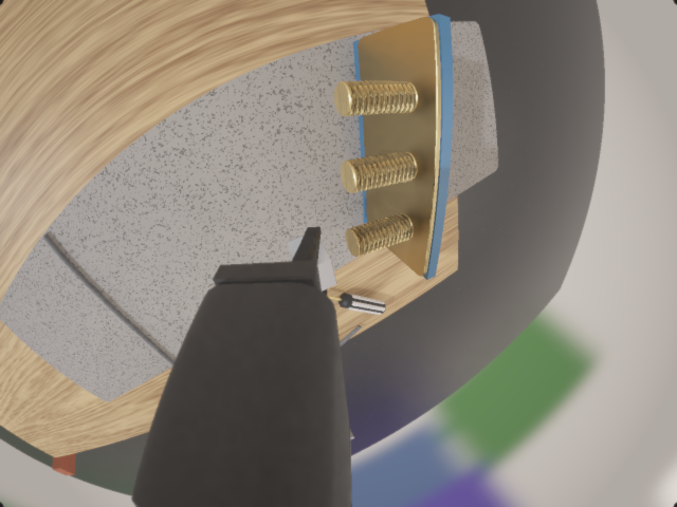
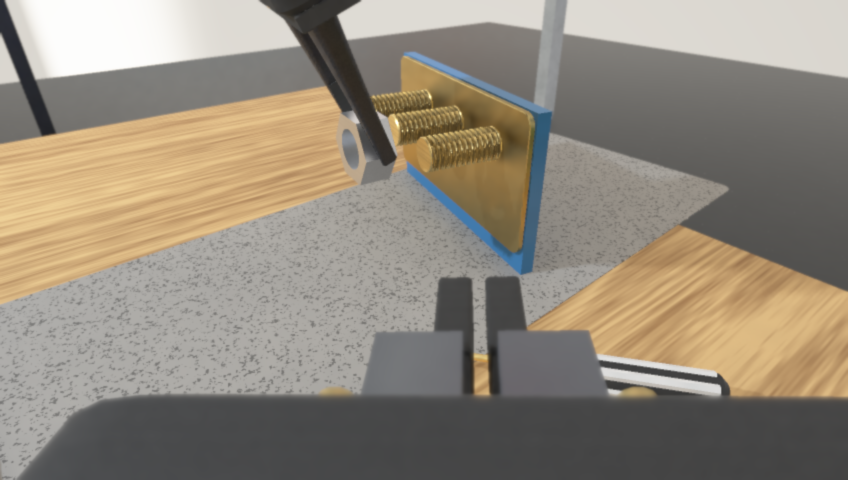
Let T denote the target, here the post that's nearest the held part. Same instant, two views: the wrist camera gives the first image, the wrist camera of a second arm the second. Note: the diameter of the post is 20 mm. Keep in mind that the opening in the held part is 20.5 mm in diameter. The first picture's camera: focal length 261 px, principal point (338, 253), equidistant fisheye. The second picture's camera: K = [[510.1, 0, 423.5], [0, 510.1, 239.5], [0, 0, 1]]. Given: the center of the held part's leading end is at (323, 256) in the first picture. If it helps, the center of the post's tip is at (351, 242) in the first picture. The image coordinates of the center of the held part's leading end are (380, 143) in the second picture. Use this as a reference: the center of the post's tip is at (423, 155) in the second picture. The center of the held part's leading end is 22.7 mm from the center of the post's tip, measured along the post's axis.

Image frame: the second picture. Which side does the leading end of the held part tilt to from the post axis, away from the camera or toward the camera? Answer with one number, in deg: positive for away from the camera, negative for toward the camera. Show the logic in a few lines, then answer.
Leading end at (380, 143)
10 mm back along its center line: (363, 146)
If it were straight, that would be at (362, 145)
The difference has a component of 0.6 px toward the camera
At about 0.56 px/mm, that's 0.6 / 0.56 = 1.1 mm
Its tail end leans asin(1.1 / 10) = 6° that way, so its leading end points away from the camera
So: 6
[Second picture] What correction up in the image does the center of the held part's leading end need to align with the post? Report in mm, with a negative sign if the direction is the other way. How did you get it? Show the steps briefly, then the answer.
Leading end at (380, 143), post at (423, 155)
Gap along the axis ≈ 22.7 mm
Pushed straight on, it lands at (421, 136)
Its miss has a component of 18.6 px up in the image
Scale that way ≈ 1.91 px/mm
Offset = 18.6 / 1.91 = 9.7 mm
So: -9.7
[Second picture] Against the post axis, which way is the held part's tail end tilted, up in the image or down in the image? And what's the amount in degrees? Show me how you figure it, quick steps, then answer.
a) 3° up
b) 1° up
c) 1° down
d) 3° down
Leading end at (380, 143)
10 mm back along its center line: (363, 146)
If it were straight, that would be at (362, 145)
The difference has a component of 1.0 px down in the image
At about 2.02 px/mm, that's 1.0 / 2.02 = 0.5 mm
Its tail end leans asin(0.5 / 10) = 3° that way, so its leading end points up in the image
So: d
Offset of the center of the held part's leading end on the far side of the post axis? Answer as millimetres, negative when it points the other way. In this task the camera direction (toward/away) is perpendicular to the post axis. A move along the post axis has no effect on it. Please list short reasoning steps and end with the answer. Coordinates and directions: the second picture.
The second picture: leading end at (380, 143), post at (423, 155)
The first picture: leading end at (323, 256), post at (351, 242)
Let g be the gap along the axis, d the offset away from the second picture's camera, and s the offset downward in the second picture
s ≈ -9.7 mm
In the second picture it looks 20.5 mm out along the axis: 0.92 g + 0.39 d + 0.01 s = 20.5
In the first picture it looks 2.9 mm across the axis (down is positive): -0.98 d - 0.22 s = 2.9
Solving: g = 22.7 mm, d = -0.8 mm
So: -0.8
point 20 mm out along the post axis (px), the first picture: (322, 251)
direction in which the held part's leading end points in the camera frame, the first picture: [0.90, -0.38, 0.23]
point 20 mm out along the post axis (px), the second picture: (388, 161)
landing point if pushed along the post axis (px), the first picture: (357, 245)
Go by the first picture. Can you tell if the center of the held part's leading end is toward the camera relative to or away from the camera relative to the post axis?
toward
